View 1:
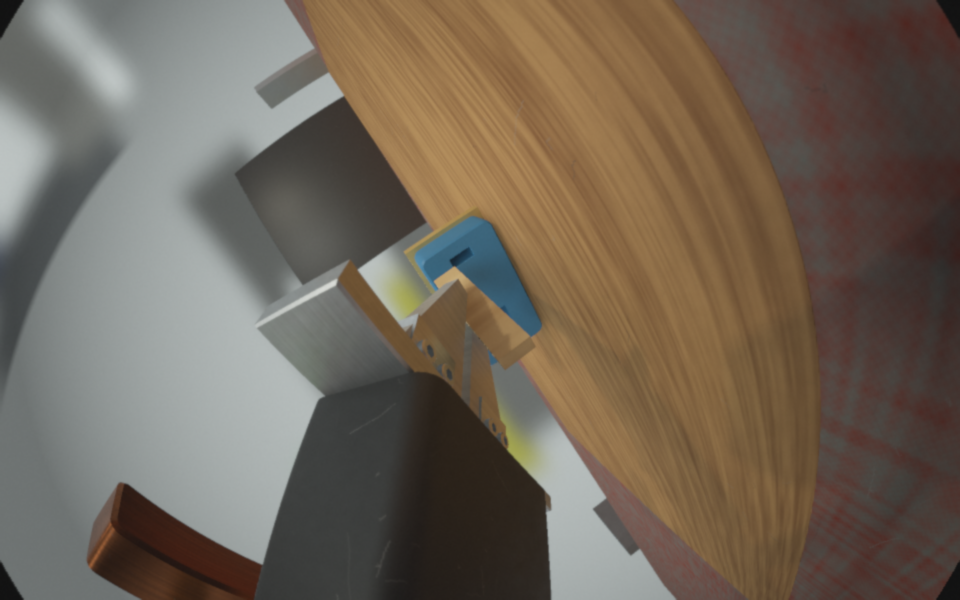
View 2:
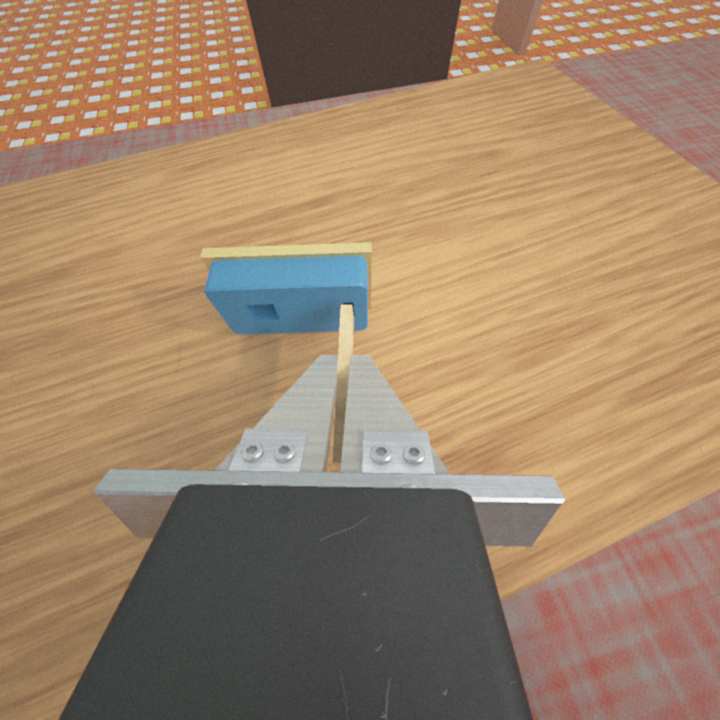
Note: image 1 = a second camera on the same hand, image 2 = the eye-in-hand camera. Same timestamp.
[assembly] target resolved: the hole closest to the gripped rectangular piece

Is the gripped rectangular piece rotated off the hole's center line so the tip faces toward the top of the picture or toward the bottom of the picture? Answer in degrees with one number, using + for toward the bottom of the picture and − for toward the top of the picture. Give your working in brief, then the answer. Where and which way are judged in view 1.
Tip at (446, 277)
50 mm back along its center line: (502, 337)
If it were straight, that would be at (498, 332)
The difference has a component of 5.7 px toward the bottom of the picture
At about 3.23 px/mm, that's 5.7 / 3.23 = 1.8 mm
Its tail end leans asin(1.8 / 50) = 2° that way, so its tip points toward the top of the picture
So: -2
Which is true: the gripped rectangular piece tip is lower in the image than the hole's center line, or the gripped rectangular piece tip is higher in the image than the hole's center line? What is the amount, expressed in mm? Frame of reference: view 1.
5.1 mm lower
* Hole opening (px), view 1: (461, 257)
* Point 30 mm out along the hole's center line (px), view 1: (489, 278)
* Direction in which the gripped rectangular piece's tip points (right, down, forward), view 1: [-0.39, -0.38, 0.84]
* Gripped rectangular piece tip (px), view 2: (347, 312)
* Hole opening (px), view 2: (348, 309)
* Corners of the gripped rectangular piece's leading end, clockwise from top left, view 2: (340, 305), (351, 305), (353, 319), (343, 319)
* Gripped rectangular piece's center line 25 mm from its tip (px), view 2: (345, 368)
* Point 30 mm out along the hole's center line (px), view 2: (349, 371)
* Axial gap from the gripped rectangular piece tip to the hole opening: 8.9 mm
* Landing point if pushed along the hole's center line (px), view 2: (347, 294)
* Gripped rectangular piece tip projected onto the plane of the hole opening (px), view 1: (440, 271)
